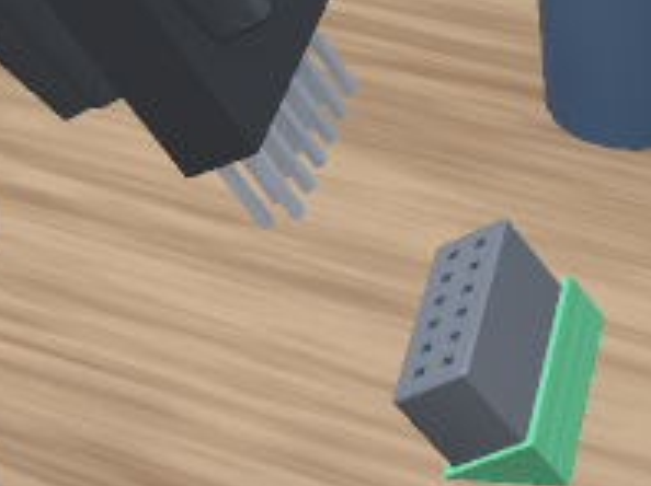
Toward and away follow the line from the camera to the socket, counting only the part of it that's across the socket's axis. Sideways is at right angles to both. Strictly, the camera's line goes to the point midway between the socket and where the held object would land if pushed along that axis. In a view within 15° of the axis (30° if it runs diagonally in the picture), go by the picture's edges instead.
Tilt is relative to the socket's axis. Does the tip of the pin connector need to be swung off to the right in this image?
Yes.
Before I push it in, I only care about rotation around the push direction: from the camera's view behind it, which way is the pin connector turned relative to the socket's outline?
Clockwise
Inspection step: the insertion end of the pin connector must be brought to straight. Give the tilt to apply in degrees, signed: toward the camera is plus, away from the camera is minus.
3°
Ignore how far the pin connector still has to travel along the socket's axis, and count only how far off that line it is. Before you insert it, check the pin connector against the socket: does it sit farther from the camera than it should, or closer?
Closer
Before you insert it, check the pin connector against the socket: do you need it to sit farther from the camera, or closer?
Farther
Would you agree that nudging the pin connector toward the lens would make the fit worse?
Yes
